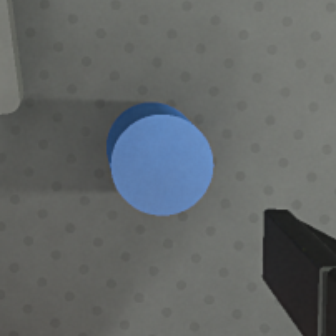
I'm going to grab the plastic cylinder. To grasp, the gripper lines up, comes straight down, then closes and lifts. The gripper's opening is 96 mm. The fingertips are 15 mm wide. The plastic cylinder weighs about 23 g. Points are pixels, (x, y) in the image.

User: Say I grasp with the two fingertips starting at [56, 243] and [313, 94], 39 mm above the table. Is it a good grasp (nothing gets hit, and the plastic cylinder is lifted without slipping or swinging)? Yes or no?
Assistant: No
